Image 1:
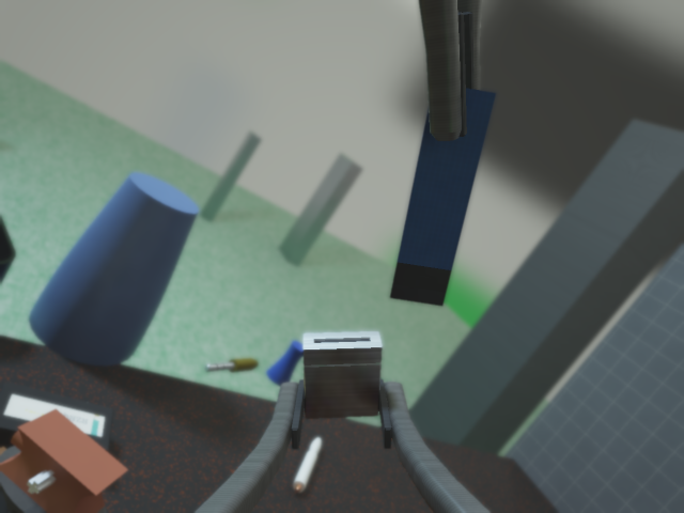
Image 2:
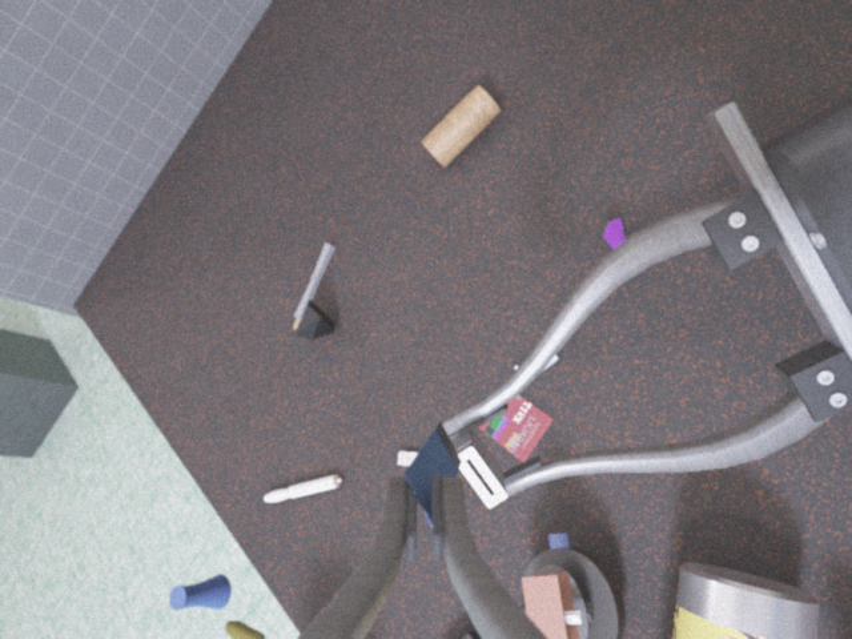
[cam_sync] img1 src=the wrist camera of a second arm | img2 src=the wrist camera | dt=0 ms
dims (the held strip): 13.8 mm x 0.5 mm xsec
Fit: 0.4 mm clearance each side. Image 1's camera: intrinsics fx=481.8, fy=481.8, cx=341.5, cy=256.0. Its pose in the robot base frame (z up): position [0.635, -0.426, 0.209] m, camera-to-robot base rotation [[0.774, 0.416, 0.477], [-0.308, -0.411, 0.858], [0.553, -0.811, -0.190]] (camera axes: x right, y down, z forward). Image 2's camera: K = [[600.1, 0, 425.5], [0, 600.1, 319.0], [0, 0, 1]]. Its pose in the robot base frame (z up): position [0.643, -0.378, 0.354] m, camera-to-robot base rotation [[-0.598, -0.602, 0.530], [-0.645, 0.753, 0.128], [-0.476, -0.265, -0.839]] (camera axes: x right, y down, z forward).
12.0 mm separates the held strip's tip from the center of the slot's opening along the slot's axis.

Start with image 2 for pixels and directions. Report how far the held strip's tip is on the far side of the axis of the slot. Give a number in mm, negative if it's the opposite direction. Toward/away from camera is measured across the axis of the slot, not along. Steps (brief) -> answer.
Image 2: tip at (450, 441), slot at (480, 477)
Image 1: tip at (416, 302), slot at (342, 340)
Let g be the gap along the axis, d the offset away from image 2's camera, and s the offset to the right in image 2
s ≈ -8.9 mm
In image 2 it looks -11.2 mm out along the axis: 0.38 g + 0.92 d + 0.05 s = -11.2
In image 1 it looks 9.7 mm out along the axis: 0.82 g + 0.28 d - 0.5 s = 9.7
Solving: g = 12.1 mm, d = -16.7 mm
Final answer: -16.7
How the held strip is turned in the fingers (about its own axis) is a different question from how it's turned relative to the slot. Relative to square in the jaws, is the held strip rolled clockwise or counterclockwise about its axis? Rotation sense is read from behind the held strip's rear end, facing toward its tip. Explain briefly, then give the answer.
Across its tip, its midline runs from (440, 422) to (461, 461)
Square in the fingers, that would run from (451, 419) to (450, 464)
So it's rolled about 29° counterclockwise
Final answer: counterclockwise
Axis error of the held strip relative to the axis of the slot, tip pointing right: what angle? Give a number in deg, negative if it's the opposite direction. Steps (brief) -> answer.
Tip at (450, 441)
50 mm back along its center line: (420, 497)
If it were straight, that would be at (448, 517)
The difference has a component of 27.2 px left
At about 4.5 px/mm, that's 27.2 / 4.5 = 6.0 mm
Its rear end leans asin(6.0 / 50) = 7° that way, so its tip points right
Final answer: 7
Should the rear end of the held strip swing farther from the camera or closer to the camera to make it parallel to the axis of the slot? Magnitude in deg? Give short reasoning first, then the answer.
Tip at (450, 441)
50 mm back along its center line: (420, 497)
If it were straight, that would be at (448, 517)
The difference has a component of 19.2 px closer to the camera
At about 4.28 px/mm, that's 19.2 / 4.28 = 4.5 mm
Its rear end leans asin(4.5 / 50) = 5° that way, so its tip points farther from the camera
Final answer: farther, 5°
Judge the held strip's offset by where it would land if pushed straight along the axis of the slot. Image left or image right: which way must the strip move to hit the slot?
Image right
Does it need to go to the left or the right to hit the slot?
right
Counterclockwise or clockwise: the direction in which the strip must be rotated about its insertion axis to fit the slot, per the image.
counterclockwise
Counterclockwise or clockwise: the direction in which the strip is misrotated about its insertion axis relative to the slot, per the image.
clockwise
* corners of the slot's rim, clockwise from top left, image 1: (314, 339), (369, 337), (369, 340), (314, 342)
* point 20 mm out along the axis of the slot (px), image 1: (342, 272)
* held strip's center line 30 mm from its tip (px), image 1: (442, 187)
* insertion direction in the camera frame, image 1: [-0.01, 0.91, 0.42]
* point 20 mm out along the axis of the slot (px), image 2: (483, 504)
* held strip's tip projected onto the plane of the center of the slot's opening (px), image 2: (451, 429)
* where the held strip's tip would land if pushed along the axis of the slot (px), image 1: (412, 341)
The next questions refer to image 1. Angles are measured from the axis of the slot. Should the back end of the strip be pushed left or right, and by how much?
Left, 8°
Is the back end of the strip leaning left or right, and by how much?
Right, 8°
